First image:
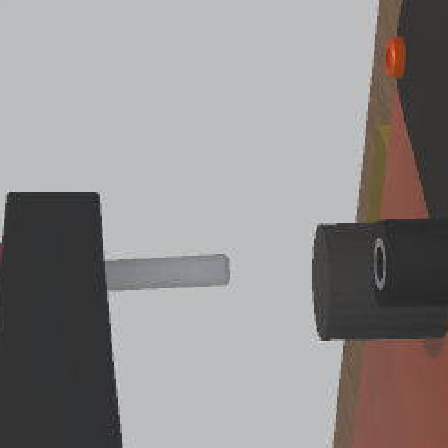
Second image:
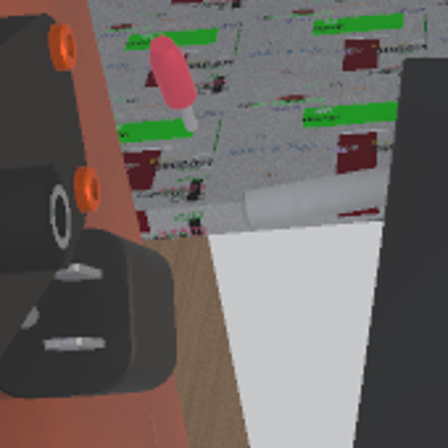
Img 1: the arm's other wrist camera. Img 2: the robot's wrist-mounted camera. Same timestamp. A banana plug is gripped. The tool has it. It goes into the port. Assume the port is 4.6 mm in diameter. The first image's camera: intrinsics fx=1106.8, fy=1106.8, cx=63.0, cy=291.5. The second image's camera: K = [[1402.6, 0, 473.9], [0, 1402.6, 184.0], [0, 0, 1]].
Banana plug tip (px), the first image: (229, 269)
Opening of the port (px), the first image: (379, 263)
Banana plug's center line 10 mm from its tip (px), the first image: (150, 273)
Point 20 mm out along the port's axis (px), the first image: (220, 267)
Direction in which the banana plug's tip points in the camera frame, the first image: [0.98, -0.05, -0.18]
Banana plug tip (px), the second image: (243, 211)
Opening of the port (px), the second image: (60, 216)
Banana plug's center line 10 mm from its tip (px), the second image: (339, 194)
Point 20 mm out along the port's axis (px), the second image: (254, 200)
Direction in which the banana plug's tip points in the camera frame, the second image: [-0.98, 0.18, -0.02]
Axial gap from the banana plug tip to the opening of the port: 18.9 mm
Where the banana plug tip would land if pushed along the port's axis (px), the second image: (59, 227)
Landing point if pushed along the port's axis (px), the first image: (382, 265)

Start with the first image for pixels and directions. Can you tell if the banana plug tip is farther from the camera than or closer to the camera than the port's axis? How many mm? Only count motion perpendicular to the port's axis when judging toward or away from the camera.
Closer, 1.2 mm

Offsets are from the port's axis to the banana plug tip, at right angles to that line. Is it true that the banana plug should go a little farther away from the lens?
Yes

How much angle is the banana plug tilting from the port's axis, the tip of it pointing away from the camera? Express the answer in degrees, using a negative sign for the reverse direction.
-6

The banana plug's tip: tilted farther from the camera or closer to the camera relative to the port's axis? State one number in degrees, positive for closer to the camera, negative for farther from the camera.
6
